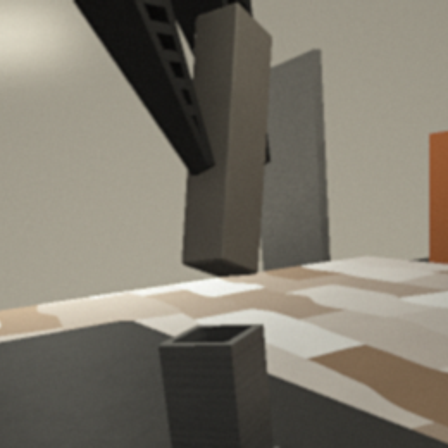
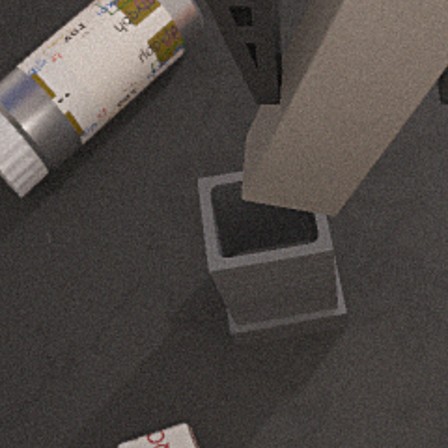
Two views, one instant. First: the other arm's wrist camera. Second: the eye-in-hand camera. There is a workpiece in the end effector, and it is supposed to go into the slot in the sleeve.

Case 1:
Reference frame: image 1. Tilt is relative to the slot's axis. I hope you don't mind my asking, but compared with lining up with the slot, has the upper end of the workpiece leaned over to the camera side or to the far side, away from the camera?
Far side
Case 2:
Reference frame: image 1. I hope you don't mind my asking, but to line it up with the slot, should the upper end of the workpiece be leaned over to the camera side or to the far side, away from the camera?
Camera side
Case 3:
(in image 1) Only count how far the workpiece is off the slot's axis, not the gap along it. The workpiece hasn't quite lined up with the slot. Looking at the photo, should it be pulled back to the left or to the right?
It should be pulled back to the left.
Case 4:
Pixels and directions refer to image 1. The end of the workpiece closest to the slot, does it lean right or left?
It leans left.
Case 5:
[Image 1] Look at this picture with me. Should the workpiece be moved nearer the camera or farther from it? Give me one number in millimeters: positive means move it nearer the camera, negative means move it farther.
+6.5 mm
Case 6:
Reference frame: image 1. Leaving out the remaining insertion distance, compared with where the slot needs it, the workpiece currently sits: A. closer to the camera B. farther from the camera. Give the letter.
B
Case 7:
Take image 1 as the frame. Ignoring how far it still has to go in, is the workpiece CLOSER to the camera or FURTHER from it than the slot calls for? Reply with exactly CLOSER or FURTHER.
FURTHER
